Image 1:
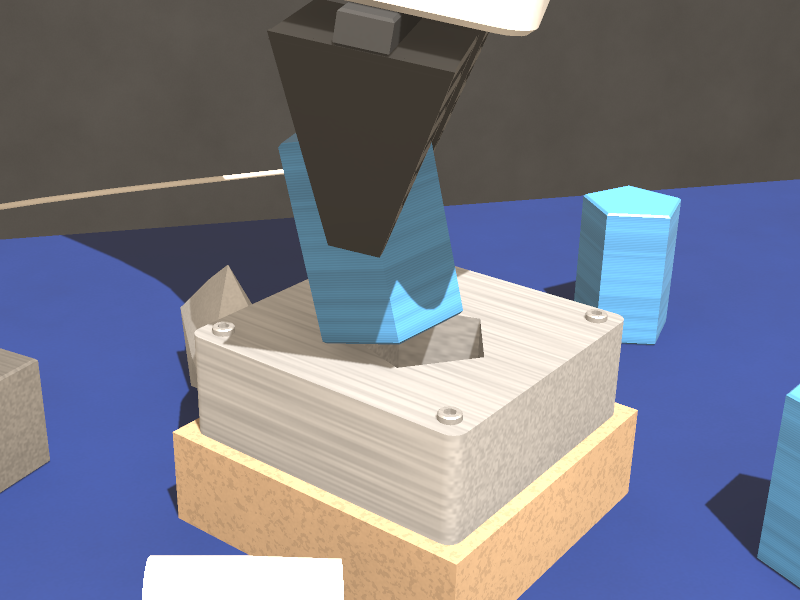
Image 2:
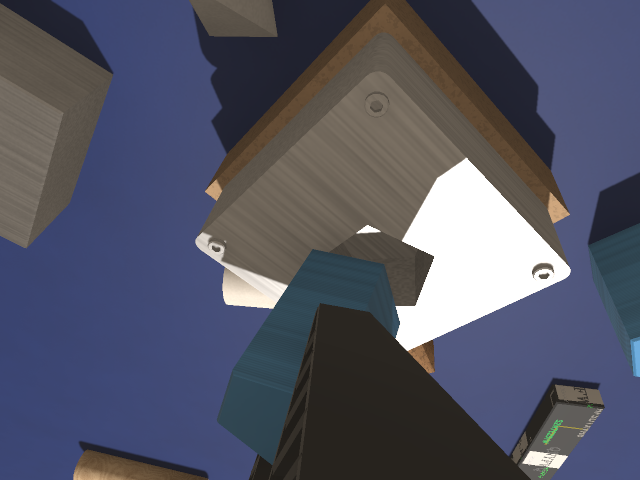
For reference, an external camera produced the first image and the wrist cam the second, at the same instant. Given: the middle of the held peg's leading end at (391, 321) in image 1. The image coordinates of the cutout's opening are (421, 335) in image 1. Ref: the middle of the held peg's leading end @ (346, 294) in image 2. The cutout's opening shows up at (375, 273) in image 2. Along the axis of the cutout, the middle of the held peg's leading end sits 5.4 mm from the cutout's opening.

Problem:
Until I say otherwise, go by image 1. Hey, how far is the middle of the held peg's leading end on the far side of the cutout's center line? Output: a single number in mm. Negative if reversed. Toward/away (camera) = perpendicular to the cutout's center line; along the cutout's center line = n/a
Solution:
-4.6
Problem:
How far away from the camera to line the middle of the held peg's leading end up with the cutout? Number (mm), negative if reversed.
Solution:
4.6
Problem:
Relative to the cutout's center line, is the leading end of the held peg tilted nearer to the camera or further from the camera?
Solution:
nearer
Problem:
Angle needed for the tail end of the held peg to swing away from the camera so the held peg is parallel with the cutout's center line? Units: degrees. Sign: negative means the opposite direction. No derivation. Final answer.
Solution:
-5.8
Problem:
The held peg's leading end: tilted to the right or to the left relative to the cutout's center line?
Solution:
right
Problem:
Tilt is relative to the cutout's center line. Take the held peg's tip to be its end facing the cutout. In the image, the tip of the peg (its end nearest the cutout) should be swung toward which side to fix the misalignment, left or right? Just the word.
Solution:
left
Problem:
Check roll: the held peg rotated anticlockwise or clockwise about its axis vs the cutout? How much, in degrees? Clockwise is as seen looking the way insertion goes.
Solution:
anticlockwise, 26.2°
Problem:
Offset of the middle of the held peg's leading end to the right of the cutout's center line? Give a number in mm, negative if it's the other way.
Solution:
-6.7
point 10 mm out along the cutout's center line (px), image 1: (422, 294)
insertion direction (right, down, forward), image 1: [-0.02, 0.91, 0.41]
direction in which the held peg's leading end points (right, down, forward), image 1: [0.19, 0.93, 0.30]
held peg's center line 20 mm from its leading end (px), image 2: (321, 346)
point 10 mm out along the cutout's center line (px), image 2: (373, 300)
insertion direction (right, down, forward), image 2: [0.15, -0.65, 0.75]
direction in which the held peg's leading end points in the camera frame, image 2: [0.34, -0.52, 0.79]
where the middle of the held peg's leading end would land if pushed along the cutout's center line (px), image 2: (348, 280)
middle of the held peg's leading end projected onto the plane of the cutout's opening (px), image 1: (390, 344)
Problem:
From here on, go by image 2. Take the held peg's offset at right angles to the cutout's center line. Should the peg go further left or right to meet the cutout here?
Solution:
right
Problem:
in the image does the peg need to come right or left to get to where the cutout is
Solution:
right
